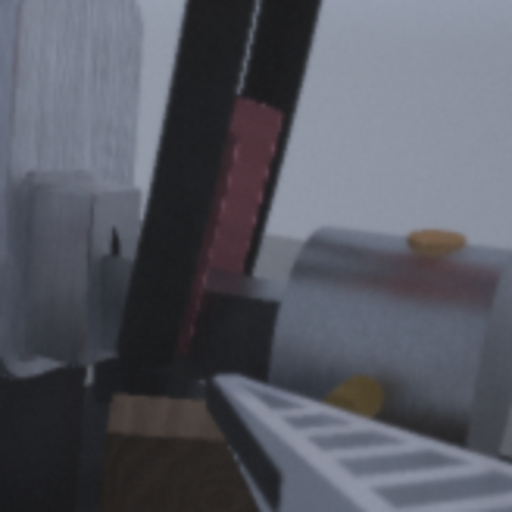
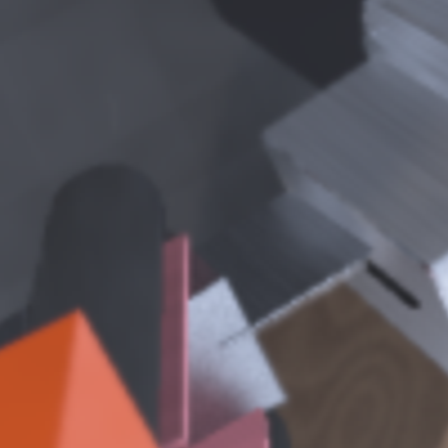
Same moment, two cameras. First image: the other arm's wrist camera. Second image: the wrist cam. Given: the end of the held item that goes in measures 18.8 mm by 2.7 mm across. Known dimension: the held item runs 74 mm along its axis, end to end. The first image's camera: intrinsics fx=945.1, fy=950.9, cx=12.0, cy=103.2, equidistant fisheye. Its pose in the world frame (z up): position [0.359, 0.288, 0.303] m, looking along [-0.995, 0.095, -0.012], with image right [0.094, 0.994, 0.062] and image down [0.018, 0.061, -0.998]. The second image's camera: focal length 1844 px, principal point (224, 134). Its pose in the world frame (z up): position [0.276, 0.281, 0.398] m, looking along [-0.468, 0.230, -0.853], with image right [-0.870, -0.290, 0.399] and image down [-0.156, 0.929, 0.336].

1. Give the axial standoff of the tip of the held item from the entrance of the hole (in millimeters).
0.3

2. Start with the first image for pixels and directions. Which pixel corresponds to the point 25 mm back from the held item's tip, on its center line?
(221, 326)

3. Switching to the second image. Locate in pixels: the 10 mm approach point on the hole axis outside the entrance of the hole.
(278, 333)

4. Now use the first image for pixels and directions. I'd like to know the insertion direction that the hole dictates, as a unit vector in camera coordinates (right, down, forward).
[-0.77, -0.06, 0.64]

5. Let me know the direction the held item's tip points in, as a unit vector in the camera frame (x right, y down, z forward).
[-0.73, -0.06, 0.68]

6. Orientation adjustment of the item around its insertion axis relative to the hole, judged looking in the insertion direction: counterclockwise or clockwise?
clockwise

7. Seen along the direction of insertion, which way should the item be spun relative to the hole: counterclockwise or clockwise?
It should be spun clockwise.

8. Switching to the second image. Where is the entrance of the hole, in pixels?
(371, 268)

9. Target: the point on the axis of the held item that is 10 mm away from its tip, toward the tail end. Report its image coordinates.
(241, 289)

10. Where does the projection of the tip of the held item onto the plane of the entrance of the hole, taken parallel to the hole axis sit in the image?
(339, 229)

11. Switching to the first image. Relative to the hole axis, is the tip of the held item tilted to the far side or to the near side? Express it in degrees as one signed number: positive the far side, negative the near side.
3

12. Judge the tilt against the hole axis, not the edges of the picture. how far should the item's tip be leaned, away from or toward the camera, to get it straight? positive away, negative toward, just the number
-3°

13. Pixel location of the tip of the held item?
(105, 300)

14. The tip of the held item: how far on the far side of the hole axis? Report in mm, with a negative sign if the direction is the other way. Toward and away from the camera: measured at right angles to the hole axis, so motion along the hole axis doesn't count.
-1.3

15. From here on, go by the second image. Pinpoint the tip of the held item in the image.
(336, 230)

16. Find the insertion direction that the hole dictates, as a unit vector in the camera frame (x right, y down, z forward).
[0.82, -0.55, 0.17]

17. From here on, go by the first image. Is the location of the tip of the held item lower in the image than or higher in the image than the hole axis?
Lower

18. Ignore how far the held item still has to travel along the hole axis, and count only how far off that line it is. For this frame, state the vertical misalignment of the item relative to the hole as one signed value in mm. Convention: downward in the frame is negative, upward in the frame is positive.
-4.8 mm

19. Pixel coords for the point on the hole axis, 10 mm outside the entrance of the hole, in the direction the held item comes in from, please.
(159, 285)

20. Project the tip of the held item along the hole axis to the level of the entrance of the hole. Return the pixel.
(104, 300)

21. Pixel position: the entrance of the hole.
(113, 276)
